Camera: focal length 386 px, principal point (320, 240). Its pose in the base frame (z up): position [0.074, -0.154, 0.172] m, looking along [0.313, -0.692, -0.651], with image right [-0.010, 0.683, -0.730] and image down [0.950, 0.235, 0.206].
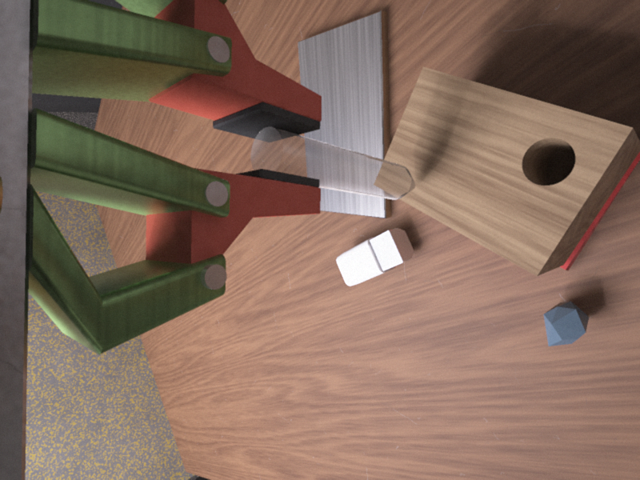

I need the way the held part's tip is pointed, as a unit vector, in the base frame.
[0.23, -0.03, -0.97]
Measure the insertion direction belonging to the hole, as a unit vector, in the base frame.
[0.18, -0.05, -0.98]
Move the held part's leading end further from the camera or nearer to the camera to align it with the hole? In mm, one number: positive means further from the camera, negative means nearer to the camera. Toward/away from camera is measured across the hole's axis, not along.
-40.8
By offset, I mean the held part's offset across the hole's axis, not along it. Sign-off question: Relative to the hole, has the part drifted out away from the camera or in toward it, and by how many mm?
Out away from the camera, 40.8 mm
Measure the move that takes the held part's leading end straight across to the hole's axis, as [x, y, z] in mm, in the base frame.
[-12.7, 41.8, -4.6]
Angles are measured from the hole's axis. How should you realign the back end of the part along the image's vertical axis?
Tilt it down
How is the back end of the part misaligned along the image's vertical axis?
Tilted up
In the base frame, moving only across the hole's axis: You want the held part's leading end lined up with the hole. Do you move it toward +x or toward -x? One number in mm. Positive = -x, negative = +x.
12.7
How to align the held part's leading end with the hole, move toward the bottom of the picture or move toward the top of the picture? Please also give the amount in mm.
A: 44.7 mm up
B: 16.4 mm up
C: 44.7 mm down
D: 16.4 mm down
B
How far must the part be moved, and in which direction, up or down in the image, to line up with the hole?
16.4 mm up
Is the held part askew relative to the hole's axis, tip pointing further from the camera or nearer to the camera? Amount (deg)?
Nearer, 1°
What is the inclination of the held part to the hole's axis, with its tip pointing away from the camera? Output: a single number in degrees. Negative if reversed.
-1
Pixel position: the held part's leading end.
(411, 185)
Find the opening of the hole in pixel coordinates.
(547, 161)
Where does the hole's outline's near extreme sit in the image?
(574, 166)
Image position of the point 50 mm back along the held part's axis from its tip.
(319, 164)
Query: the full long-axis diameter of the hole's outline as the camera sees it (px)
55 px
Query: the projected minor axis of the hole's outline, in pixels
46 px
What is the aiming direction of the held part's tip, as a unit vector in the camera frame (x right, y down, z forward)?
[0.69, 0.01, 0.73]
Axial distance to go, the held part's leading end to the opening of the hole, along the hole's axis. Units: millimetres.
Hard to tell from nearly end-on: roughly 0 to 15 mm. A side view would settle it.
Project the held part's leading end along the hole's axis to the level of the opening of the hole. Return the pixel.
(416, 186)
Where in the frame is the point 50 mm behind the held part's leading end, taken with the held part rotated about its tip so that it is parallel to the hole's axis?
(321, 174)
